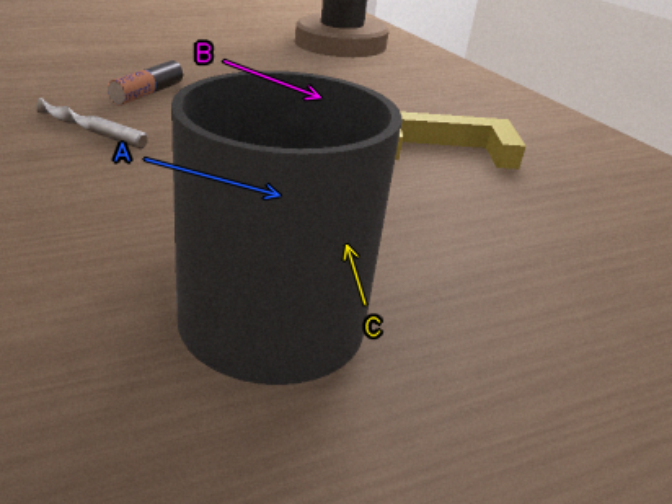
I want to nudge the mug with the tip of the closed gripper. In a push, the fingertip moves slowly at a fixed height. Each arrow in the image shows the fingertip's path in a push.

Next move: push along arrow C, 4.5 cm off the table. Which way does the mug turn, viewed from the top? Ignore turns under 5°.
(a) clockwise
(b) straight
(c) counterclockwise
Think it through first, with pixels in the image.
The push goes from [365, 304] to [346, 245].
In the image, it goes mostly up.
The center of mass is at [267, 230]. Projected to the push's height, it's at [268, 219].
The push's line passes right of the center of mass.
Pushing up, right of the center of mass, turns it counterclockwise.
Answer: c
